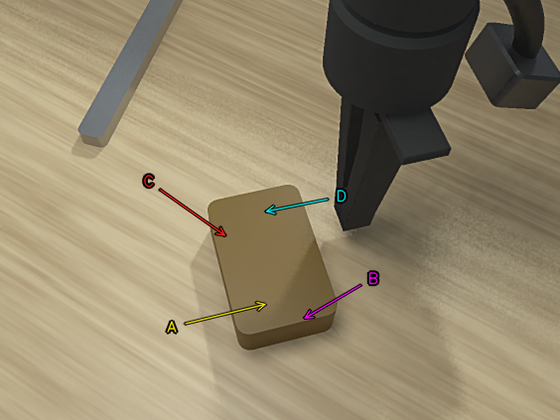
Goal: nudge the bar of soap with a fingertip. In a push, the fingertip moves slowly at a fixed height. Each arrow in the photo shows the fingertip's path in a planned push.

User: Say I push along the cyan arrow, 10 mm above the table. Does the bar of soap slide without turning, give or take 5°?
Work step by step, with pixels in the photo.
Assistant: The push goes from [327, 199] to [266, 211].
In the photo, it goes mostly left.
The center of mass is at [269, 264].
The push's line passes above the center of mass.
Pushing left, above the center of mass, turns it counterclockwise.
Answer: No.
